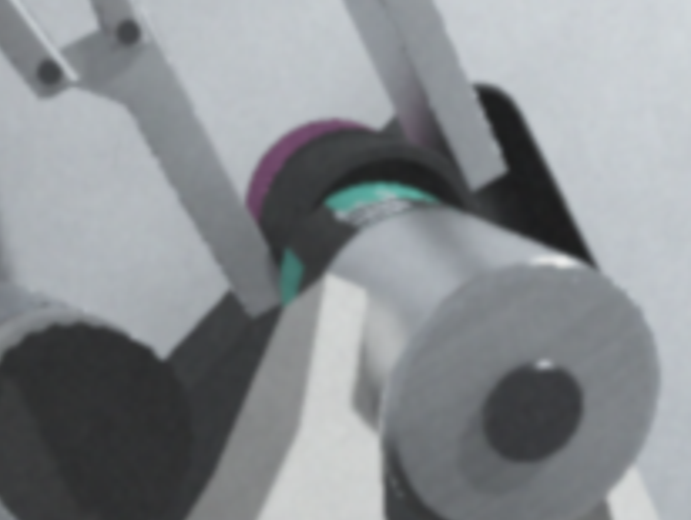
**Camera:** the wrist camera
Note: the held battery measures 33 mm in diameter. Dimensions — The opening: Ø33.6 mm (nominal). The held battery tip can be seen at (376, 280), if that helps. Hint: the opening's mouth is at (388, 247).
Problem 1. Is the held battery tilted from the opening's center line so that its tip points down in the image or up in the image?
down
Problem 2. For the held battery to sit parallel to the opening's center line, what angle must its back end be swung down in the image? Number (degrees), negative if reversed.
4
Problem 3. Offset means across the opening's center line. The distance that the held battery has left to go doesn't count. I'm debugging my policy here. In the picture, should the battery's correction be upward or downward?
Upward
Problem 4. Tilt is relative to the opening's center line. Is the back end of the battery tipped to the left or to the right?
left
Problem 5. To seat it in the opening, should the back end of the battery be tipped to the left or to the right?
right
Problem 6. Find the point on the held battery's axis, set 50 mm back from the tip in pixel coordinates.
(491, 378)
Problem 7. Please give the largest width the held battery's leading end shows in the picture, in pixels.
192 px
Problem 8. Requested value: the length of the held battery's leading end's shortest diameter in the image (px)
181 px
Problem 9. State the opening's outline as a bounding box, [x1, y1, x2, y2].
[301, 158, 469, 331]
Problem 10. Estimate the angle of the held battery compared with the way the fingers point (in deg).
46°
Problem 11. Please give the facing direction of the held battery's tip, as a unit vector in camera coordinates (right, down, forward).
[-0.35, -0.02, 0.94]
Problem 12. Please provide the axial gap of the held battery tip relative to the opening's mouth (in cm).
1.21 cm
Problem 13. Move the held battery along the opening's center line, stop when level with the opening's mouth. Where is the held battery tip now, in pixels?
(352, 261)
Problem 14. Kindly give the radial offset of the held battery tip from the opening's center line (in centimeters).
0.73 cm
